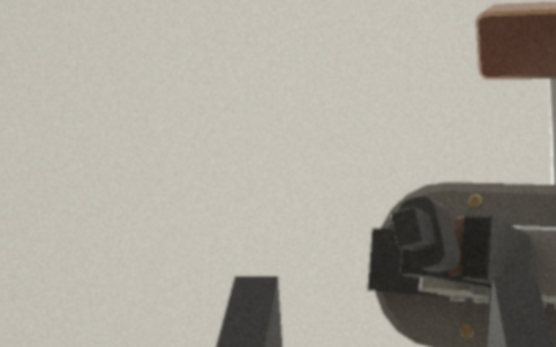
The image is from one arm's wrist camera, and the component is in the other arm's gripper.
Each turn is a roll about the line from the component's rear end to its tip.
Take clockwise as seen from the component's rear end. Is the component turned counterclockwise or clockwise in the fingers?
Clockwise
